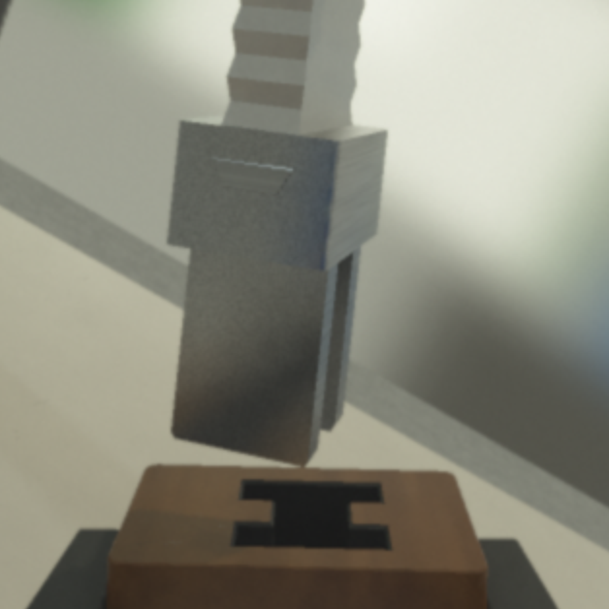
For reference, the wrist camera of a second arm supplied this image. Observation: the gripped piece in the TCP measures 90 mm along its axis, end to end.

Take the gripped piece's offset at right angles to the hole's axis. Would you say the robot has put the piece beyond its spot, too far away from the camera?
No

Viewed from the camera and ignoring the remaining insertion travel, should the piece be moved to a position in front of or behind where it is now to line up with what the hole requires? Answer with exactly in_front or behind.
behind

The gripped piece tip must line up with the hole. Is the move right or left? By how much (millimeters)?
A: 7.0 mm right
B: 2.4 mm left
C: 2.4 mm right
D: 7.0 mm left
A

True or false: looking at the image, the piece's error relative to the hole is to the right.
False

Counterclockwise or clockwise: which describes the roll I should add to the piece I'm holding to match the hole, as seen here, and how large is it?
Counterclockwise, 16°.

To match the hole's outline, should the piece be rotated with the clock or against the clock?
against

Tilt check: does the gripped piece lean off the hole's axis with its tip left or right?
left

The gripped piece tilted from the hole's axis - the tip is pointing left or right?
left

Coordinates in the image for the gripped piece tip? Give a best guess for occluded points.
[260, 429]

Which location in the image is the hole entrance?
[311, 512]

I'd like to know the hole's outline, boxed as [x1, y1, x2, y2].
[235, 480, 387, 548]

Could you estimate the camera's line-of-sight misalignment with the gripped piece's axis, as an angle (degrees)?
69°

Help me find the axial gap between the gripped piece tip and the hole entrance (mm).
12.1 mm

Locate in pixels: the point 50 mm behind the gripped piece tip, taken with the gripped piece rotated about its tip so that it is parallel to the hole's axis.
[270, 44]

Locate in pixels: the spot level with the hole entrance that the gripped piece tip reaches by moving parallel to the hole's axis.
[257, 523]
